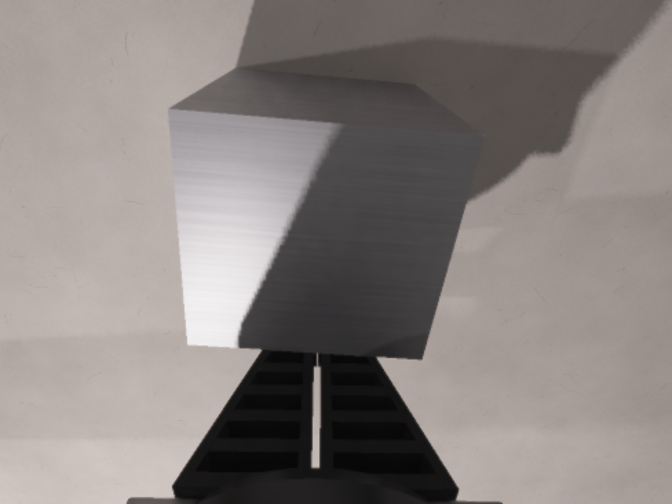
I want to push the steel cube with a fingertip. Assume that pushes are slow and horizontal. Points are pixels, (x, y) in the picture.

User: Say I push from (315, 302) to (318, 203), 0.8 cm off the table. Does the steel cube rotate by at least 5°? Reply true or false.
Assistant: false
